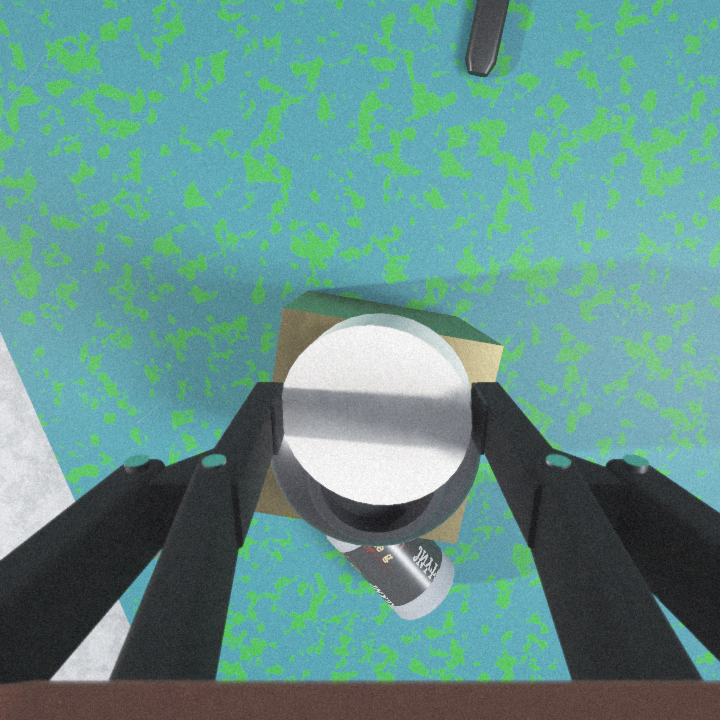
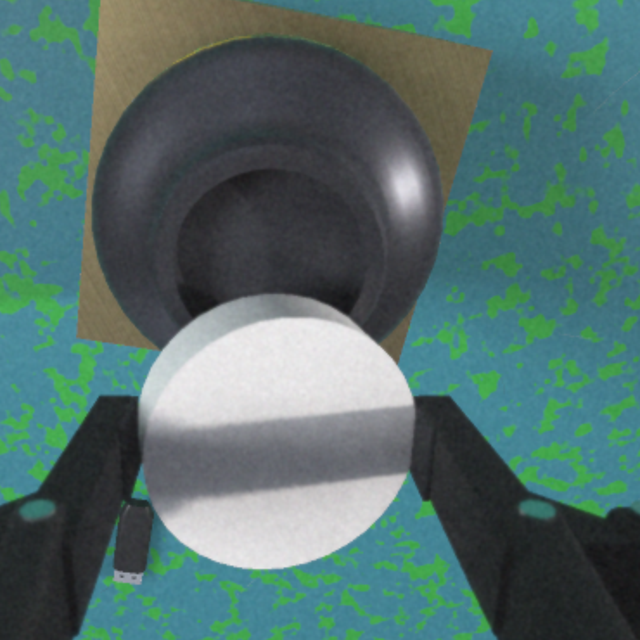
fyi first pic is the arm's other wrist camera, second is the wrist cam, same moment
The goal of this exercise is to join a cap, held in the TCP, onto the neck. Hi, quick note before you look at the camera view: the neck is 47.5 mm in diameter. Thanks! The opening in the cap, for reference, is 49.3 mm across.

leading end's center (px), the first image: [381, 399]
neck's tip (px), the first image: [377, 479]
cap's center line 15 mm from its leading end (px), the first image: [372, 419]
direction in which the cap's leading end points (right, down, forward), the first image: [0.20, -0.29, 0.93]
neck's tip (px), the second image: [270, 267]
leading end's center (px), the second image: [266, 416]
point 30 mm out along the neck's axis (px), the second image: [274, 329]
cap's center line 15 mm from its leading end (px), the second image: [283, 450]
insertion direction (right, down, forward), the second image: [0.00, -0.46, 0.89]
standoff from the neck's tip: 7.8 mm
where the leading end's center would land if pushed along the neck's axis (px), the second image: [265, 398]
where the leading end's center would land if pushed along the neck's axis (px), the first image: [380, 392]

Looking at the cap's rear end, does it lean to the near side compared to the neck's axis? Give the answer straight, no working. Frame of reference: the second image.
yes

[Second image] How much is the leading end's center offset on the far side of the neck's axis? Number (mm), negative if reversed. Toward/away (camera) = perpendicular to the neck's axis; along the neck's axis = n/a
30.2

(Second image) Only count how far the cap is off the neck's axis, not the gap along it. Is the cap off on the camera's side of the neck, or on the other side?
the other side

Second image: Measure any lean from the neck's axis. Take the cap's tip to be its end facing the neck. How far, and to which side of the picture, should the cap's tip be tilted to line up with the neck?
12° to the right

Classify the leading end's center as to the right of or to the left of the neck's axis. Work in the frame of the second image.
left

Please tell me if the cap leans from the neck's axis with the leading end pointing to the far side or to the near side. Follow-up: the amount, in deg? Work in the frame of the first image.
near side, 4 deg
